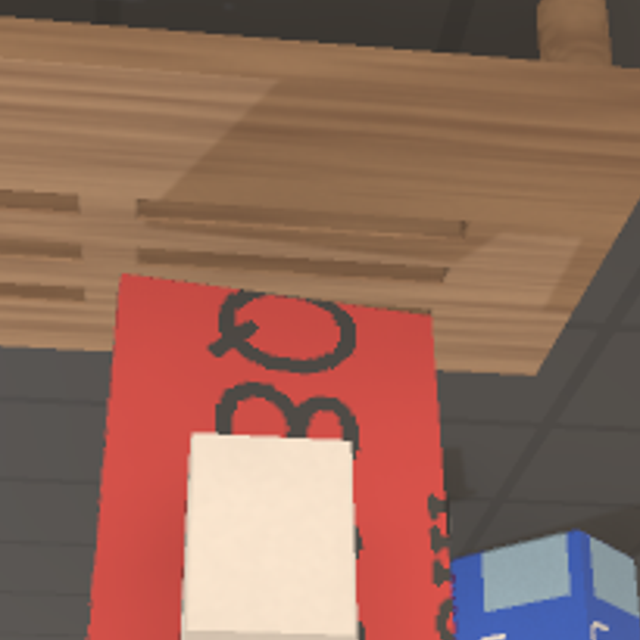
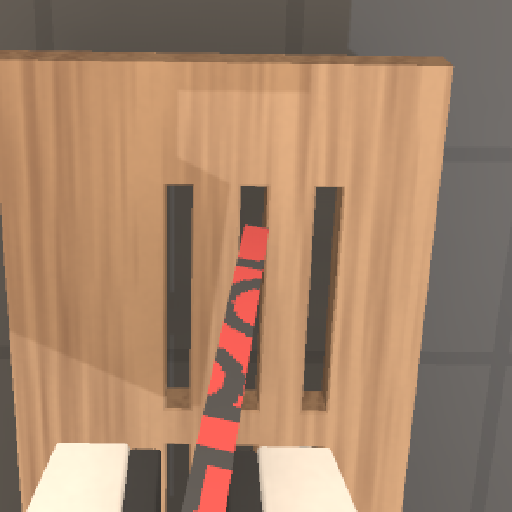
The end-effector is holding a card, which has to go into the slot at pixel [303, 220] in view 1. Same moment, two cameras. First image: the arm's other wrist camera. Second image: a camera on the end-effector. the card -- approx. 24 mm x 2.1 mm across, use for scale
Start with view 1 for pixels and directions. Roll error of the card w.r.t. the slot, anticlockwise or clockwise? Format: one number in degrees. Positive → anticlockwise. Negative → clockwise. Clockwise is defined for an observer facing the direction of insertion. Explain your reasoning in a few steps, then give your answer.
Across its leading end, its midline runs from x=119, y=279 to x=427, y=322
Matched to the slot, that would run from x=118, y=291 to x=431, y=311
So it's rolled about 7° clockwise
Final answer: -7
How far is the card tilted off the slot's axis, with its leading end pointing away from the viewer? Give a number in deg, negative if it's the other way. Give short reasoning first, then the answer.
Leading end at x=277, y=301
10 mm back along its center line: x=276, y=410
If it were straight, that would be at x=275, y=420
The difference has a component of 8.6 px toward the viewer
At about 5.66 px/mm, that's 8.6 / 5.66 = 1.5 mm
Its rear end leans asin(1.5 / 10) = 9° that way, so its leading end points away from the viewer
Final answer: 9
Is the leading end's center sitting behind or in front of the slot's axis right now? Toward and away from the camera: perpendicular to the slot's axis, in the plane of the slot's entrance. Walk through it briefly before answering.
View 1: leading end at x=277, y=301, slot at x=303, y=220
View 2: leading end at x=237, y=342, slot at x=178, y=303
Let g be the gap along the axis, d the offset away from view 1's camera, and s the offset to the right in view 1
s ≈ -1.9 mm
In view 1 it looks 6.2 mm out along the axis: 0.84 g + 0.54 d + 0.01 s = 6.2
In view 2 it looks 5.6 mm across the axis (right is positive): 0.99 d - 0.13 s = 5.6
Solving: g = 3.9 mm, d = 5.4 mm
Final answer: Behind
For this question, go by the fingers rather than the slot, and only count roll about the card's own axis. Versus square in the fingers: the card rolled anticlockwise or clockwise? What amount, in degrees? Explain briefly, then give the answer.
Across its leading end, its midline runs from x=119, y=279 to x=427, y=322
Square in the fingers, that would run from x=118, y=291 to x=431, y=311
So it's rolled about 7° clockwise
Final answer: 7 degrees clockwise
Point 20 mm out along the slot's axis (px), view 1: x=301, y=469
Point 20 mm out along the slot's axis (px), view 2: x=170, y=460
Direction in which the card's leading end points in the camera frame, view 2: [0.17, -0.30, 0.94]
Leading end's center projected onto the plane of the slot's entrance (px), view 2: x=235, y=317
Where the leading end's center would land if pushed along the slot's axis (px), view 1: x=278, y=257
